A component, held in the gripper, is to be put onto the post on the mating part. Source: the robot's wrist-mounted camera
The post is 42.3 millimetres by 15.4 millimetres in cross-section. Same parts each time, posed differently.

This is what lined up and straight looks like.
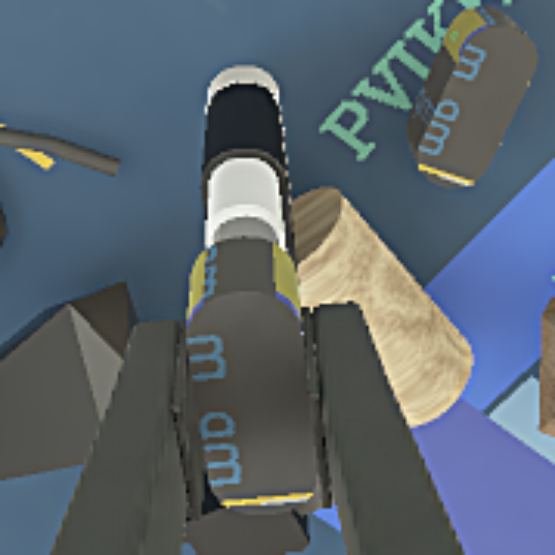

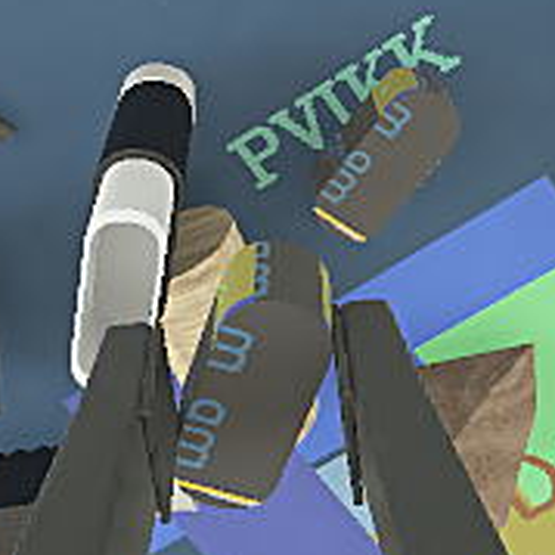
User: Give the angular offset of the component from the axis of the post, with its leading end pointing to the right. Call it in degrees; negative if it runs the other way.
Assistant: 2.4
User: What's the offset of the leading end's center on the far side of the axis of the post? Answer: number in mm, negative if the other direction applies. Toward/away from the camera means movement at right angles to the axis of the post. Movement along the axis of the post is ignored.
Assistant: 1.0
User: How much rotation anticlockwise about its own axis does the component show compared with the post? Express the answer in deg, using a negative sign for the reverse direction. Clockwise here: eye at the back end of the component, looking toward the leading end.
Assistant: -8.5
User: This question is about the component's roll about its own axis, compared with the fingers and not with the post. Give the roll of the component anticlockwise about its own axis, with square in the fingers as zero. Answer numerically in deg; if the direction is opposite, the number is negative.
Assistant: -24.0
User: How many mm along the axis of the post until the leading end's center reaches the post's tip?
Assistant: 6.2 mm

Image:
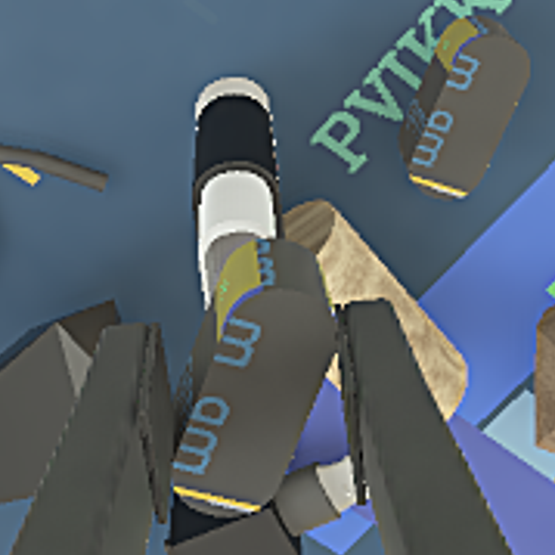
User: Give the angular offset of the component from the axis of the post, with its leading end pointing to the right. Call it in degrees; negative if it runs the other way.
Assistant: -2.3
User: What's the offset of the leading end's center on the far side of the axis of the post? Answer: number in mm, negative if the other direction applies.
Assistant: -0.2
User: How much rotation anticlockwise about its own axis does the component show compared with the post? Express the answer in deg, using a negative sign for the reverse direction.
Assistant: -26.1
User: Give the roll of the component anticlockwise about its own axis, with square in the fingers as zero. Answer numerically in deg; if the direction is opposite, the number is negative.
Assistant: -26.0
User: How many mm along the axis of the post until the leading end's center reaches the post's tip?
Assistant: 10.0 mm

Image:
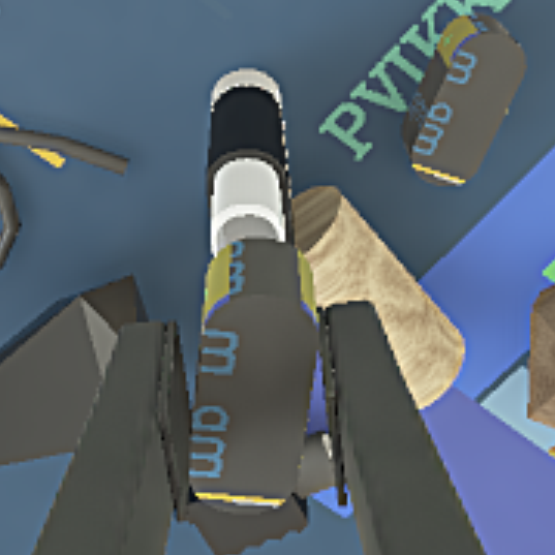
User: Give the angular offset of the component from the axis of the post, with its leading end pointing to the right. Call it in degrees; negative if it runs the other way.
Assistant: 0.4
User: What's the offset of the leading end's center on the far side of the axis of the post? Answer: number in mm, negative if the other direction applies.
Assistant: -6.1
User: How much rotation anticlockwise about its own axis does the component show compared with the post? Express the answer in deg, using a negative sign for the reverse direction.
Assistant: -12.8
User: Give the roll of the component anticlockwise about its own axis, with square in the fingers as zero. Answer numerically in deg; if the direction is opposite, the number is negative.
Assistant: -12.8
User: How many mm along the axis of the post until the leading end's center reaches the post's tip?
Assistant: 25.3 mm

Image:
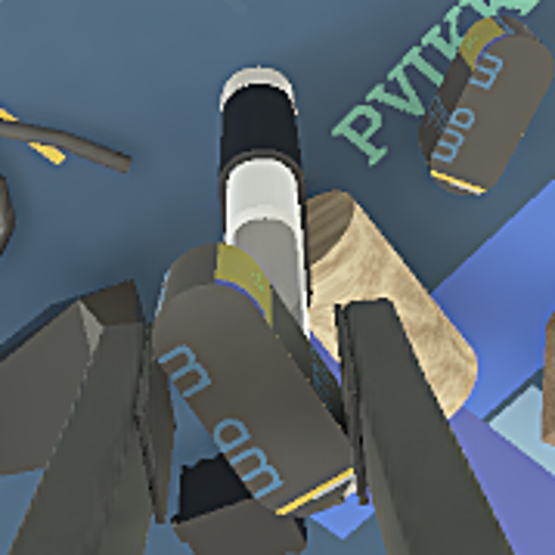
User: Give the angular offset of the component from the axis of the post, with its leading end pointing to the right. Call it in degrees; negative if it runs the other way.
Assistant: 0.8
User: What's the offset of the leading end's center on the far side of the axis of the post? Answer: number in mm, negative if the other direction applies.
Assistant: 0.6
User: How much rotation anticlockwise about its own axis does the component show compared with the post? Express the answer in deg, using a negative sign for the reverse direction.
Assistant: 28.4
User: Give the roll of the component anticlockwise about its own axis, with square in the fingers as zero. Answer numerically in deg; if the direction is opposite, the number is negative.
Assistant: 26.4
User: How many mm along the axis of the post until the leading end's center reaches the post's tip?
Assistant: 15.0 mm

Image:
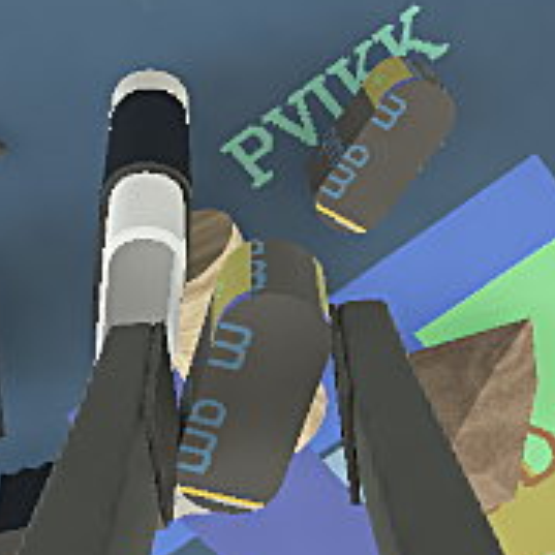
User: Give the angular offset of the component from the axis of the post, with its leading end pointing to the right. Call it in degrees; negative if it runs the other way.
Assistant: 4.7
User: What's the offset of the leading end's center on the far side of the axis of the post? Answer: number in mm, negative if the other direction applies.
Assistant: 2.9
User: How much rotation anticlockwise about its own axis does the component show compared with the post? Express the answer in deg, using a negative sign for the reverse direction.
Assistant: -9.1
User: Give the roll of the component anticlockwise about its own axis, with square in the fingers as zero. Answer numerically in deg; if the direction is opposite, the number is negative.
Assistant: -22.5
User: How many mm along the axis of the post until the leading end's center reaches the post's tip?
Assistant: 4.6 mm

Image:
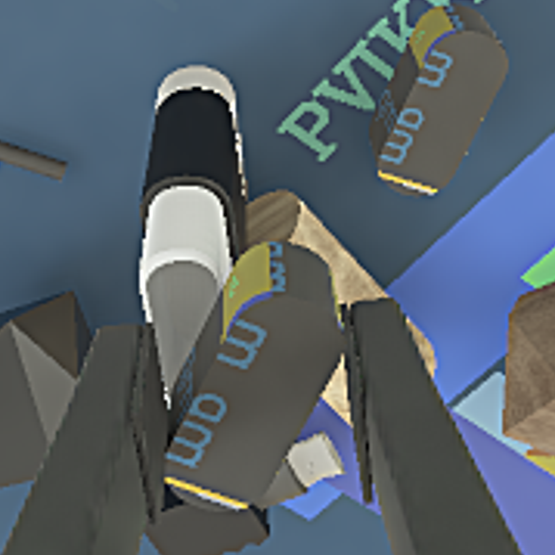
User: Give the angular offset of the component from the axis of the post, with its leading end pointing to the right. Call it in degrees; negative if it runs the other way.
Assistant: 0.5
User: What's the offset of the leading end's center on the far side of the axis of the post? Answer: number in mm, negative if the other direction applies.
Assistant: -1.2
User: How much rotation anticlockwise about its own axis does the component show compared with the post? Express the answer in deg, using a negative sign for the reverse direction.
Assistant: -30.8
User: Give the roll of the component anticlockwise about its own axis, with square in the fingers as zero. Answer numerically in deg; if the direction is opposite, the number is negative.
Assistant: -30.8
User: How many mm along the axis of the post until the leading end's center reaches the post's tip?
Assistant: 2.1 mm

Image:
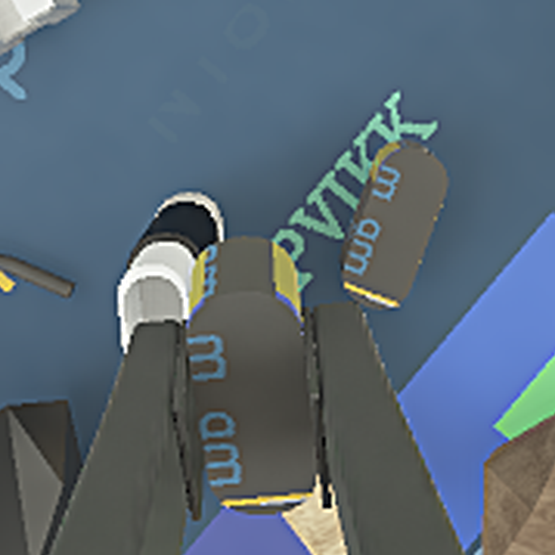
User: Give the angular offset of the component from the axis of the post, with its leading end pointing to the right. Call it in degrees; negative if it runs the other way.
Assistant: -7.7
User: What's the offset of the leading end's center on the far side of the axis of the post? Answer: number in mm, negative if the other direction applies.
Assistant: -20.0
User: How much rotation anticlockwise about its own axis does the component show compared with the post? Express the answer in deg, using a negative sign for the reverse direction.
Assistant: 0.0
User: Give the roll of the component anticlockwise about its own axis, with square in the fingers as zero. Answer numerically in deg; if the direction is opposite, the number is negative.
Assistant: 0.0
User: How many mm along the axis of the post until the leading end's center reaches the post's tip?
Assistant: 29.1 mm
